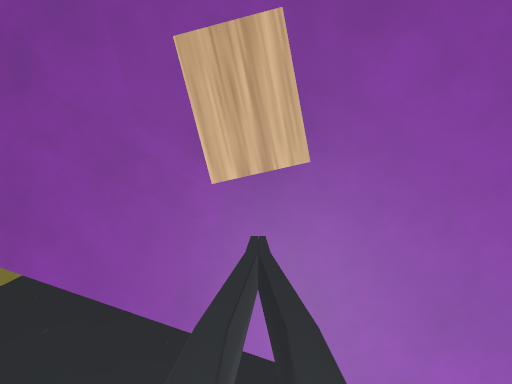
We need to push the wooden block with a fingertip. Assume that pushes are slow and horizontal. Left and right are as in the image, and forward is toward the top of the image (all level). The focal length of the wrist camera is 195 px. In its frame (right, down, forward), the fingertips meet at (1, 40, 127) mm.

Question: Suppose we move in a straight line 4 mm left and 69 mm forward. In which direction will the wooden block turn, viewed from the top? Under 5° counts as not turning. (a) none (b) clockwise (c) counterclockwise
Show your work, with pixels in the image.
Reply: The push goes from (258, 252) to (252, 144).
In the image, it goes mostly up.
The center of mass is at (247, 111). Projected to the push's height, it's at (246, 107).
The push's line passes through the center of mass.
Pushing up, through the center of mass, slides it with almost no turn.
Answer: a

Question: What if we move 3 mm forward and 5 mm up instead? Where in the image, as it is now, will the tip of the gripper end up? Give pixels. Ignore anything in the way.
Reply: (258, 252)

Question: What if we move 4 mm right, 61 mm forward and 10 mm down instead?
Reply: (265, 158)

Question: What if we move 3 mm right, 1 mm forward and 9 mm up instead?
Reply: (262, 258)

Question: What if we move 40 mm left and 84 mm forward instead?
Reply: (190, 118)

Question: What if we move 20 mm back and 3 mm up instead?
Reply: (258, 284)

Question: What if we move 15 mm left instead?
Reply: (234, 252)
